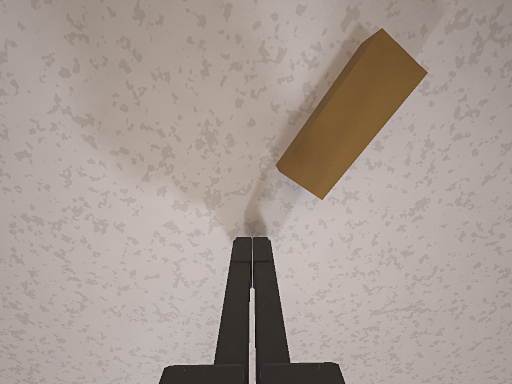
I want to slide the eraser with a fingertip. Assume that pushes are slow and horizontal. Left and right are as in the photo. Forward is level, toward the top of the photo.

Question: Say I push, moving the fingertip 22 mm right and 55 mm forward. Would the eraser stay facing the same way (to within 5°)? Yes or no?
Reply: No

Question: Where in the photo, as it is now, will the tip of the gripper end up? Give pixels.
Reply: [300, 144]

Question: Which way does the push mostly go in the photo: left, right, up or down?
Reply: up

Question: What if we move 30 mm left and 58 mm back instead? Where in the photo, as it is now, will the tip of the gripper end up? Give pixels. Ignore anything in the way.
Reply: [204, 328]
